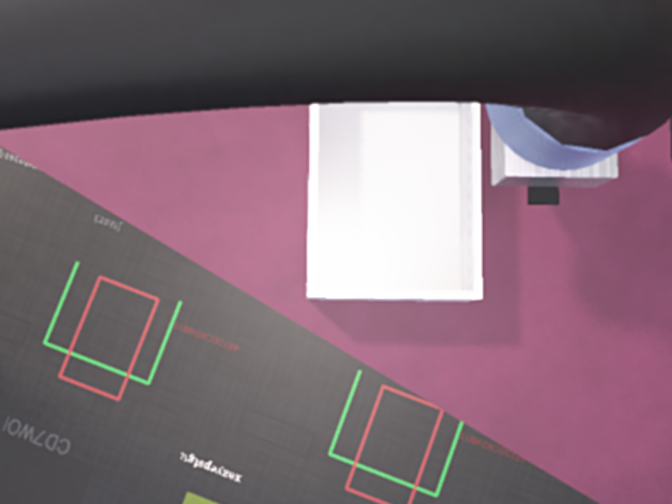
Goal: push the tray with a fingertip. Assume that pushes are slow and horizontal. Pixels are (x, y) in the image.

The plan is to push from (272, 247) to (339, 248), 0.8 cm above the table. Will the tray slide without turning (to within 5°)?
No
